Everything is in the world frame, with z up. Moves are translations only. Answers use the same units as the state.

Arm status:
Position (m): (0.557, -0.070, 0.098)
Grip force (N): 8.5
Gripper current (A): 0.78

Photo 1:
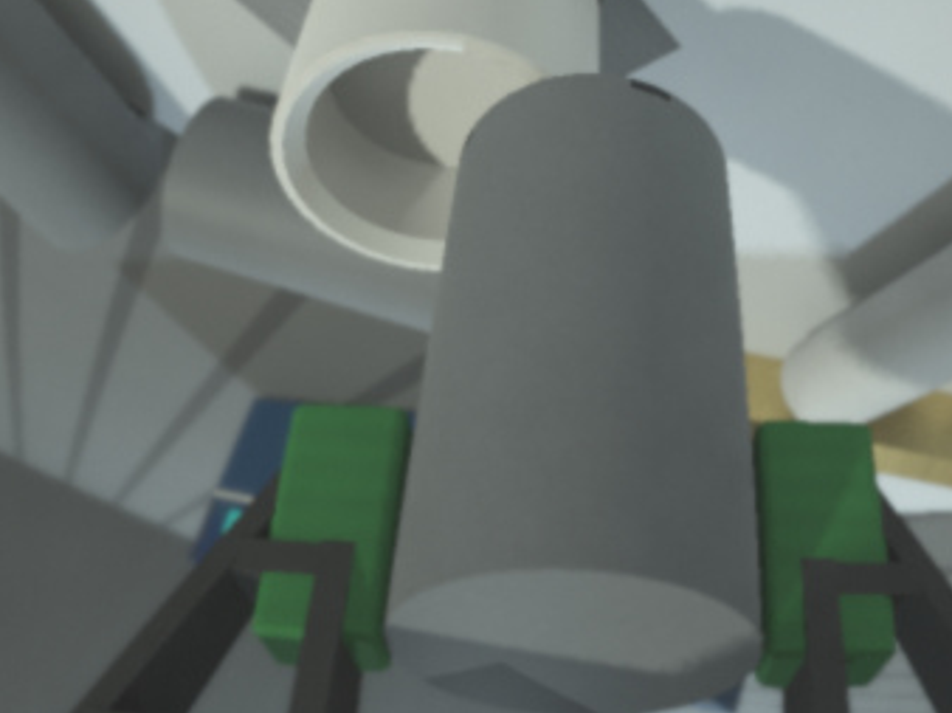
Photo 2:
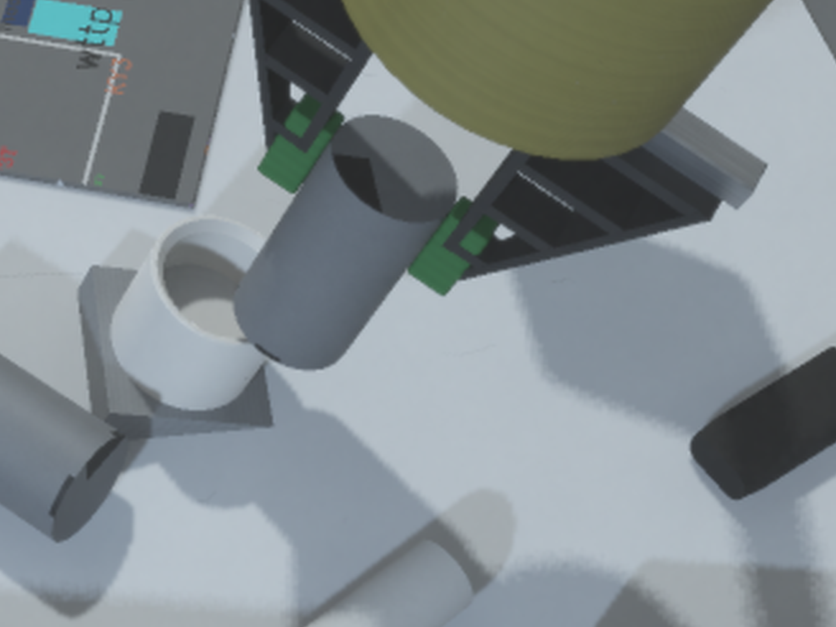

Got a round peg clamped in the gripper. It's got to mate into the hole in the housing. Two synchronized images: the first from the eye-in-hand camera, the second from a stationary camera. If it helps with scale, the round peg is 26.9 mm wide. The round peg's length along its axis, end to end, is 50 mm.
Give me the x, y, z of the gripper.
(0.557, -0.070, 0.098)

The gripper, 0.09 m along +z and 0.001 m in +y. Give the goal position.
(0.557, -0.069, 0.188)
